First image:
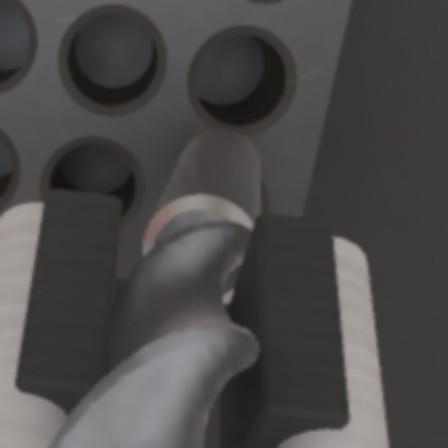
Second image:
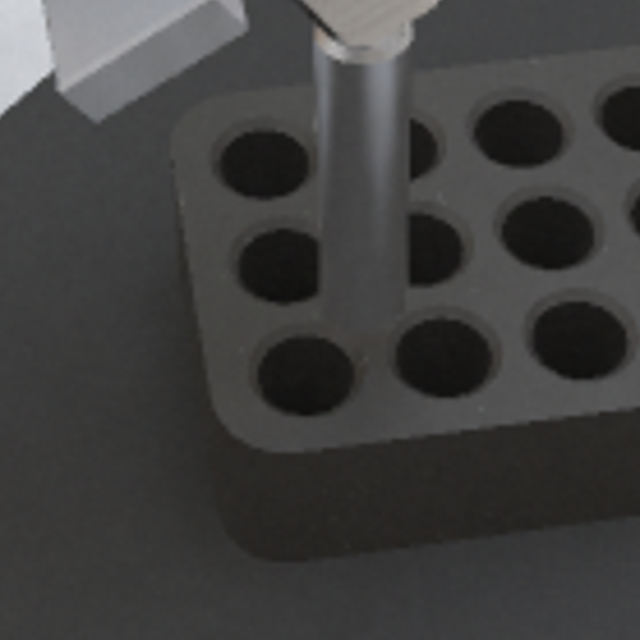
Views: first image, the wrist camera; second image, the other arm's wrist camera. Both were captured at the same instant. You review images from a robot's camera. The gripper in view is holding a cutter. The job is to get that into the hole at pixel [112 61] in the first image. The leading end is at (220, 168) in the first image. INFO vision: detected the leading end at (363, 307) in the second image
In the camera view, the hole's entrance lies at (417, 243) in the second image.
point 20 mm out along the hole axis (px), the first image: (111, 73)
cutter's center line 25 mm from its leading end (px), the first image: (212, 201)
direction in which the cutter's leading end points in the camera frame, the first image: [0.18, -0.30, 0.94]
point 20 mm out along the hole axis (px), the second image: (425, 160)
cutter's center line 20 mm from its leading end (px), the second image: (363, 207)
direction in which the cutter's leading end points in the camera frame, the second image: [0.03, 0.65, 0.76]
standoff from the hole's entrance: 11.1 mm
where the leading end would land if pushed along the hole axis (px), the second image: (360, 350)
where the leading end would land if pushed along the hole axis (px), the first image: (213, 155)

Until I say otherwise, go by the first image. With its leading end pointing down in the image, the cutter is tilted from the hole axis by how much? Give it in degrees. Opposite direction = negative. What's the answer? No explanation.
1

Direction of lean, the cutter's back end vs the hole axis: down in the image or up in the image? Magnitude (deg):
1° up

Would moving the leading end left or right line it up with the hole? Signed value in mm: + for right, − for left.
-16.9

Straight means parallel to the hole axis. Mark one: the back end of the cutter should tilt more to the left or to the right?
right

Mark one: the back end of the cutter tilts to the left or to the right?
left

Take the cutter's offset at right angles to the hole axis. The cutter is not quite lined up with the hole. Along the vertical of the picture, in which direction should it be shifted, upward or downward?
Upward

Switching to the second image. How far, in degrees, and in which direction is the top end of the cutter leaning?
2° to the left

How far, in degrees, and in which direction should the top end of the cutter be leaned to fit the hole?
2° to the right
